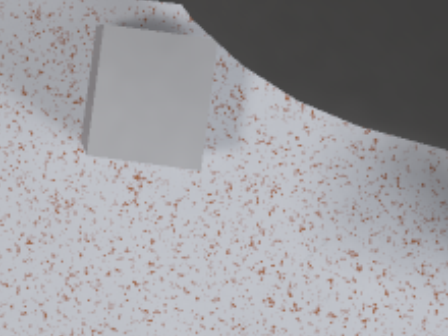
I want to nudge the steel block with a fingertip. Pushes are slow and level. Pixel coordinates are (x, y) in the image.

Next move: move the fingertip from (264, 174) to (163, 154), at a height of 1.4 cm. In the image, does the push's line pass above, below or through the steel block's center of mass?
Below it

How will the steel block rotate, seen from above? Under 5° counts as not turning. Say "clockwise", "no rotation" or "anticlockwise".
clockwise
